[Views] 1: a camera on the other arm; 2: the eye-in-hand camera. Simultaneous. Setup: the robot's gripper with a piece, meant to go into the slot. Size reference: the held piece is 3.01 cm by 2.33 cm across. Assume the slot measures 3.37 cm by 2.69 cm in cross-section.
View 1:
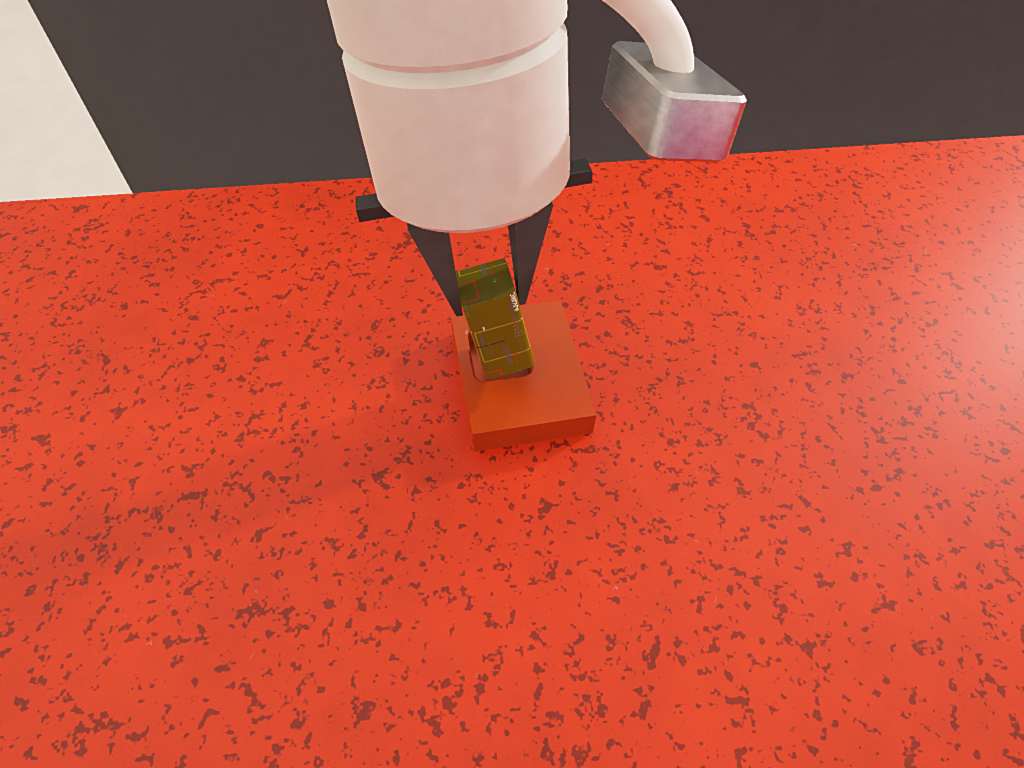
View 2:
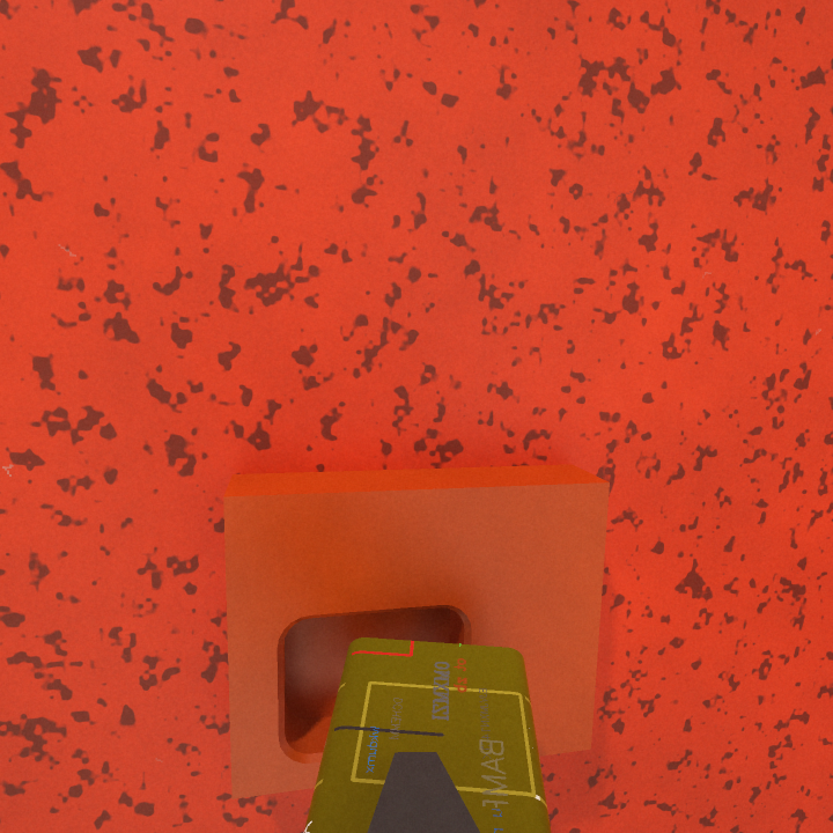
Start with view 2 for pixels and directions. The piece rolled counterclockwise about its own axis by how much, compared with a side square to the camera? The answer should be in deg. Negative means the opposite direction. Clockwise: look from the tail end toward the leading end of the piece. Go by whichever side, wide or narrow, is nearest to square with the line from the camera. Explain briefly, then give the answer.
Across its leading end, its midline runs from (348, 689) to (519, 702)
Square to the camera, that would run from (348, 690) to (519, 701)
So it's rolled about 1° clockwise
Final answer: -1
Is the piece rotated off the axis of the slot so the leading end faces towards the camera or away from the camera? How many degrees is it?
Towards, 7°
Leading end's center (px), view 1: (505, 353)
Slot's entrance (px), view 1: (498, 349)
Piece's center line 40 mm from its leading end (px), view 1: (484, 282)
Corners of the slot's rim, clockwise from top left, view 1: (466, 327), (519, 320), (533, 373), (476, 381)
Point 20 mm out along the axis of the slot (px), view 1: (498, 322)
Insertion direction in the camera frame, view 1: [-0.02, 0.58, 0.81]
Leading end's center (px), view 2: (433, 696)
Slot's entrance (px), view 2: (377, 683)
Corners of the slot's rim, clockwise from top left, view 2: (283, 623), (466, 608), (462, 738), (285, 761)
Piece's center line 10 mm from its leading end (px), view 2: (431, 745)
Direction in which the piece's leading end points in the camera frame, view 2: [0.06, -0.33, 0.94]
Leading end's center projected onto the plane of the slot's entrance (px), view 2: (423, 670)
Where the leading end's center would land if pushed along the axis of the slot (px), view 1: (505, 363)
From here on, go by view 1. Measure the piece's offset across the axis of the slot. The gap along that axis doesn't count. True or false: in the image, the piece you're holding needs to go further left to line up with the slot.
True
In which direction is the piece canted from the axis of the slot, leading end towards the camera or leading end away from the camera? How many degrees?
Towards, 13°
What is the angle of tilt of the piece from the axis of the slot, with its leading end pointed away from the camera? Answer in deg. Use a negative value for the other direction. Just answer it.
-13
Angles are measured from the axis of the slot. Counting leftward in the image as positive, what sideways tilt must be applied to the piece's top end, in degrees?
-14°
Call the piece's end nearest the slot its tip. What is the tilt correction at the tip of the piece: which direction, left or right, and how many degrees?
Left, 14°
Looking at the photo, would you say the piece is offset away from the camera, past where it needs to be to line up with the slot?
No
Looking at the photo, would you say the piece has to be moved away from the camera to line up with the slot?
Yes
